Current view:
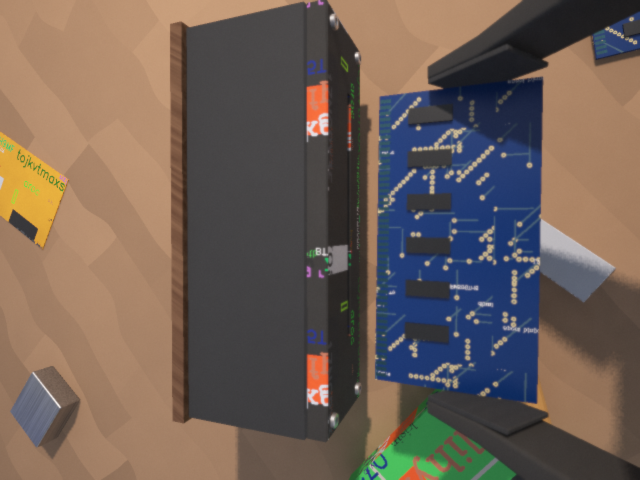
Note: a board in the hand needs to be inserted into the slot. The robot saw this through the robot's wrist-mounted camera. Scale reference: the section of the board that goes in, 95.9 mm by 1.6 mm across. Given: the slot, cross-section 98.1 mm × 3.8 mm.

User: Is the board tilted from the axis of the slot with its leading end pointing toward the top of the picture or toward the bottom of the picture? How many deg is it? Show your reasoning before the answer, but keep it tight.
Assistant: Leading end at [377, 238]
30 mm back along its center line: [471, 239]
If it were straight, that would be at [471, 238]
The difference has a component of 1.0 px toward the bottom of the picture
At about 3.19 px/mm, that's 1.0 / 3.19 = 0.3 mm
Its tail end leans asin(0.3 / 30) = 1° that way, so its leading end points toward the top of the picture
Answer: up, 1°
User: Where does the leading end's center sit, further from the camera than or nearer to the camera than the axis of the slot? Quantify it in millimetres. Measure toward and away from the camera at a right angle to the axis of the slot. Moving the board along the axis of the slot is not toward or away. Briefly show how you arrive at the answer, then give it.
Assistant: Leading end at [377, 238], slot at [348, 215]
Gap along the axis ≈ 16.6 mm
Pushed straight in, it lands at [331, 237]
Its miss has a component of 17.4 px nearer to the camera
Scale that way ≈ 0.81 px/mm
Offset = 17.4 / 0.81 = 21.5 mm
Answer: nearer, 21.5 mm
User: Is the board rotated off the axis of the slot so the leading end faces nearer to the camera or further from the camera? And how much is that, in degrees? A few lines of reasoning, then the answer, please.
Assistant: If it were straight, the board would be seen about 77° from end-on
It's seen about 76° from end-on
Its tail end leans 77 - 76 = 1° nearer to the camera, so its leading end points further from the camera
Answer: further, 1°
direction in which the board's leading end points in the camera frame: [-0.92, -0.02, 0.38]
